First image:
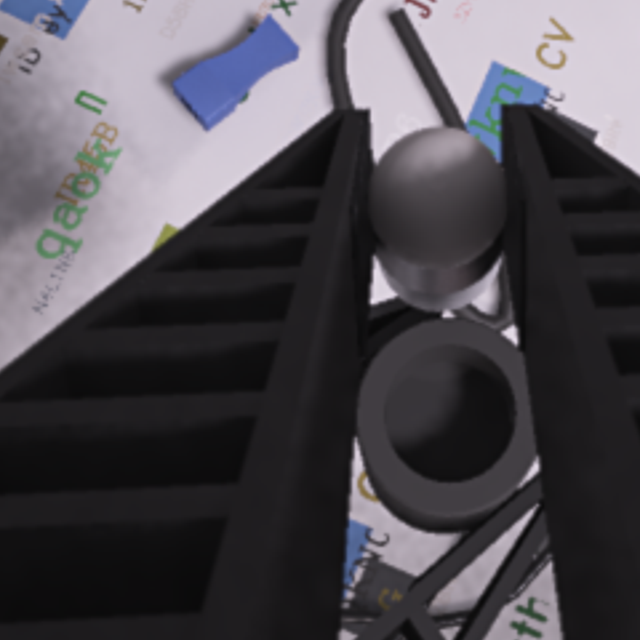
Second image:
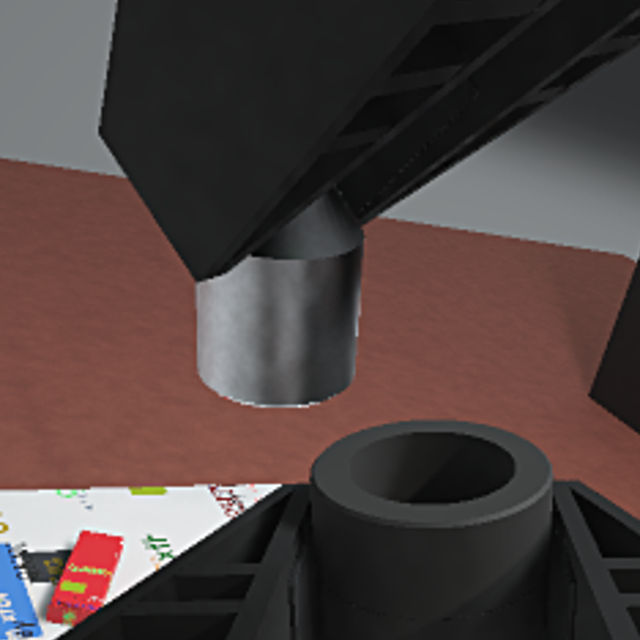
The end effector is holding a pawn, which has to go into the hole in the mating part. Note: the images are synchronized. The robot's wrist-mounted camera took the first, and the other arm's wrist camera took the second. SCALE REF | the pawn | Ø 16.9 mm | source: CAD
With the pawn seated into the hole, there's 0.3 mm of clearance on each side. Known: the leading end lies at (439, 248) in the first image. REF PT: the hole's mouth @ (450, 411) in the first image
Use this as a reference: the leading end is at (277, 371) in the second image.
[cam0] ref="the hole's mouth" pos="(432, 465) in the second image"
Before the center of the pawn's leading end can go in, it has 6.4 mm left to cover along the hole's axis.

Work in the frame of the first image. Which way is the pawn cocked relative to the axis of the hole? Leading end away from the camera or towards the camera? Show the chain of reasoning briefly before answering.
Leading end at (439, 248)
30 mm back along its center line: (438, 197)
If it were straight, that would be at (447, 154)
The difference has a component of 42.4 px towards the camera
At about 8.5 px/mm, that's 42.4 / 8.5 = 5.0 mm
Its rear end leans asin(5.0 / 30) = 10° that way, so its leading end points away from the camera
Answer: Away
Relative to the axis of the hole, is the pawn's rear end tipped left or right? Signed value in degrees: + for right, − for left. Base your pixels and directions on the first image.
-1
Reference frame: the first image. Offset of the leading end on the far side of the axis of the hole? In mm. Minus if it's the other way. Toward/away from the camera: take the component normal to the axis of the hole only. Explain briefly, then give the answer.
The first image: leading end at (439, 248), hole at (450, 411)
The second image: leading end at (277, 371), hole at (432, 465)
Let g be the gap along the axis, d the offset away from the first image's camera, and s the offset to the right in the first image
s ≈ -4.0 mm
In the first image it looks 20.2 mm out along the axis: 0.19 g + 0.98 d + 0.07 s = 20.2
In the second image it looks 10.4 mm out along the axis: 0.9 g + 0.3 d + 0.31 s = 10.4
Solving: g = 6.4 mm, d = 19.7 mm
Answer: 19.7
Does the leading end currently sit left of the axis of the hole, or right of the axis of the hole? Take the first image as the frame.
Left
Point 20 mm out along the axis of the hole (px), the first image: (457, 375)
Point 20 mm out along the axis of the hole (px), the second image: (430, 275)
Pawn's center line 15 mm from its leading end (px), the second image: (280, 241)
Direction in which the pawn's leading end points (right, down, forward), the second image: [-0.12, 0.85, 0.52]
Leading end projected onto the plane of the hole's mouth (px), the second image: (281, 425)
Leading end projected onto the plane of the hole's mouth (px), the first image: (438, 263)
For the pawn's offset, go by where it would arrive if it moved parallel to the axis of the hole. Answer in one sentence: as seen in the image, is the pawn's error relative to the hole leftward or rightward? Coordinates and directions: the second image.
Its error is leftward.
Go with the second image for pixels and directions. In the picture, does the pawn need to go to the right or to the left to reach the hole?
It needs to go to the right.
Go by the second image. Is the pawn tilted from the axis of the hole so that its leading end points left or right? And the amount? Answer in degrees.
Left, 6 degrees
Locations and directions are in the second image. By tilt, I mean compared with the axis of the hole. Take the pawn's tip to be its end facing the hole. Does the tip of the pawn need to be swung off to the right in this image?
Yes.
